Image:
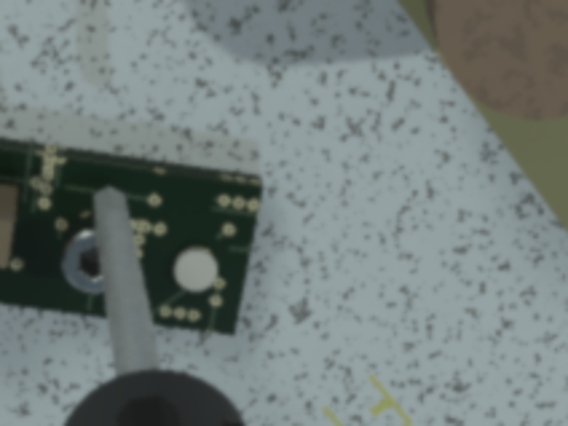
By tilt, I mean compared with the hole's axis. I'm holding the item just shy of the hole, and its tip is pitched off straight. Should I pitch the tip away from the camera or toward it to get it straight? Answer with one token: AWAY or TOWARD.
TOWARD
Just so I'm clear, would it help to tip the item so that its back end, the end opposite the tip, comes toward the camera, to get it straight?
No
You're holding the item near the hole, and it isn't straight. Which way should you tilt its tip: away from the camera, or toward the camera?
toward
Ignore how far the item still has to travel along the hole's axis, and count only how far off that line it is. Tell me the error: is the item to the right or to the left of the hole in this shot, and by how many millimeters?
To the right, 1.3 millimeters
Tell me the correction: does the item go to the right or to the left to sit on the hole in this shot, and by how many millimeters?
To the left, 1.3 millimeters
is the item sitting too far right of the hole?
yes
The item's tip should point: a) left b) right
b
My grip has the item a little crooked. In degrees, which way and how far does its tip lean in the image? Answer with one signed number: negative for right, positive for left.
3°
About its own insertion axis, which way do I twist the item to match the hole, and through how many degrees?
Clockwise, through 9 degrees.
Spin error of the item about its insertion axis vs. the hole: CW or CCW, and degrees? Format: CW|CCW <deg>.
CCW 9
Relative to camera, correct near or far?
Far
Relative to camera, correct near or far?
Far
